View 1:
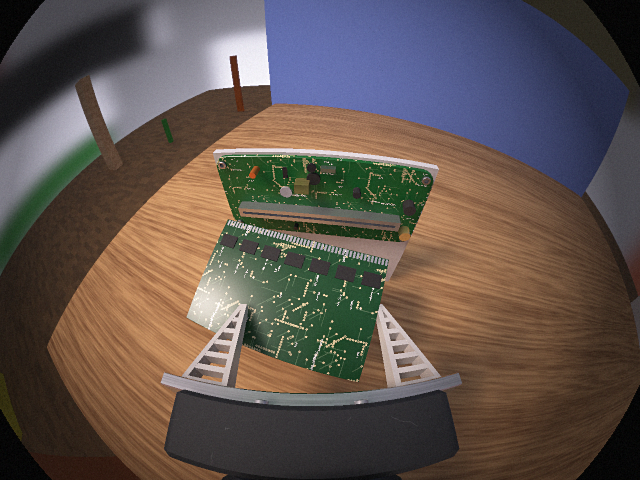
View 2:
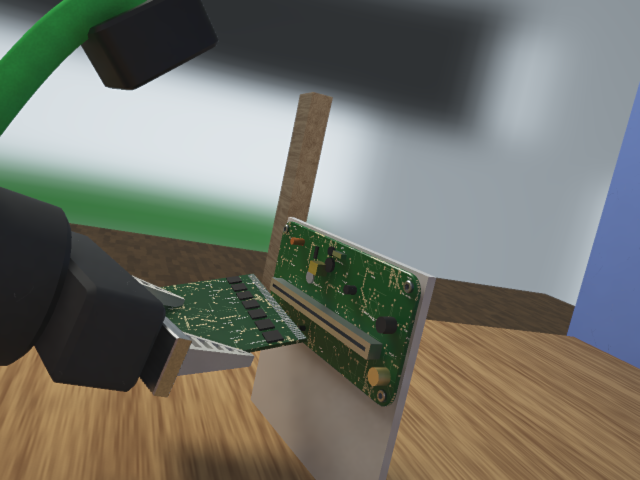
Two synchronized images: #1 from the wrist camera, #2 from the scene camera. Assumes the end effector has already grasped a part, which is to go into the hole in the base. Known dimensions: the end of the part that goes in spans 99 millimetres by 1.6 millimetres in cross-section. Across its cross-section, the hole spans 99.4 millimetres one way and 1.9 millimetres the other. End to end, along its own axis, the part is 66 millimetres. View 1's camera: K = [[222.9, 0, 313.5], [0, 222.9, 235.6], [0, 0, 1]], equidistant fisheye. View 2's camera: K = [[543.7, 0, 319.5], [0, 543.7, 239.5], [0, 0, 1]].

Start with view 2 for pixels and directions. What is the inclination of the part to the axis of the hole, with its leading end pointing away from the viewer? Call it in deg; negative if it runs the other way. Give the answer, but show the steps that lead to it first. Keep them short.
If it were straight, the part would be seen about 62° from end-on
It's seen about 76° from end-on
Its back end leans 76 - 62 = 14° away from the viewer, so its leading end points toward the viewer
Final answer: -14
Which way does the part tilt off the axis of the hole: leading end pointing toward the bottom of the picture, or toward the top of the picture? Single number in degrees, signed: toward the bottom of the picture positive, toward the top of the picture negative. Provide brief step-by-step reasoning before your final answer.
Leading end at [276, 302]
50 mm back along its center line: [177, 318]
If it were straight, that would be at [182, 296]
The difference has a component of 22.0 px toward the bottom of the picture
At about 2.11 px/mm, that's 22.0 / 2.11 = 10.4 mm
Its back end leans asin(10.4 / 50) = 12° that way, so its leading end points toward the top of the picture
Final answer: -12
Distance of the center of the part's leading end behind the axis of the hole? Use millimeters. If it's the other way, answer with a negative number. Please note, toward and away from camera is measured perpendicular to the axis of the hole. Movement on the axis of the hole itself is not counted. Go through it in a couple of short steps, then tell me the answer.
View 2: leading end at [276, 302], hole at [312, 312]
View 1: leading end at [301, 238], hole at [316, 218]
Let g be the gap along the axis, d the offset away from view 2's camera, and s the offset downward in view 2
s ≈ -4.4 mm
In view 2 it looks 18.7 mm out along the axis: 0.85 g + 0.52 d = 18.7
In view 1 it looks -6.3 mm across the axis (right is positive): -0.91 d + 0.42 s = -6.3
Solving: g = 19.0 mm, d = 4.9 mm
Final answer: 4.9
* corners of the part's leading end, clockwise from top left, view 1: [231, 219], [384, 258], [383, 259], [232, 221]
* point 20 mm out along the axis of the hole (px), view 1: [312, 243]
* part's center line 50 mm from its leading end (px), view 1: [271, 324]
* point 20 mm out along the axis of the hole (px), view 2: [278, 310]
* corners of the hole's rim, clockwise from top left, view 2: [274, 284], [362, 345], [361, 349], [273, 287]
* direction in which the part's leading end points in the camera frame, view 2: [0.94, -0.12, 0.33]
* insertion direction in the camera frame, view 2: [0.84, 0.11, 0.52]
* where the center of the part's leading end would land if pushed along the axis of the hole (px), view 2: [307, 303]
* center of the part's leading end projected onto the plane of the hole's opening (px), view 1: [307, 214]
